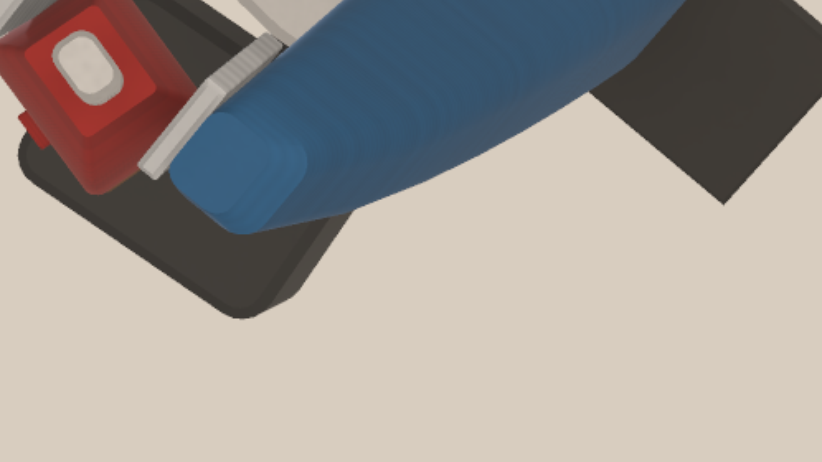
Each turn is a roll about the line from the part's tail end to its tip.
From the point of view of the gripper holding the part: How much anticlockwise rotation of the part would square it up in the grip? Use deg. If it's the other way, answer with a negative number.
-14.2

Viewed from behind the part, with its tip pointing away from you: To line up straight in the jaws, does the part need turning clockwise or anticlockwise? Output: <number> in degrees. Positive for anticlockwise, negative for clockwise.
-14.2
